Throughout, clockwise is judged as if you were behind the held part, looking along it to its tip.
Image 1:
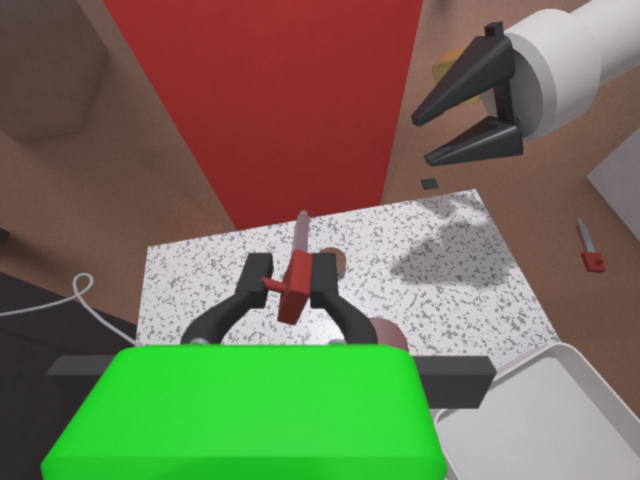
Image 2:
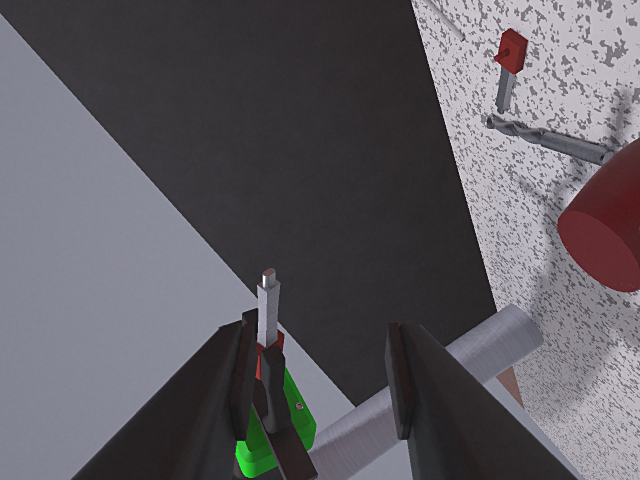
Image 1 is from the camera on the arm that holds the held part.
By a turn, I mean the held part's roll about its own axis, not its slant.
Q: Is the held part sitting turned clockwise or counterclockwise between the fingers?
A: Clockwise

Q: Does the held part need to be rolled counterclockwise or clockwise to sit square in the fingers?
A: Counterclockwise

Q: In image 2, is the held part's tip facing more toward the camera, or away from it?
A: Toward
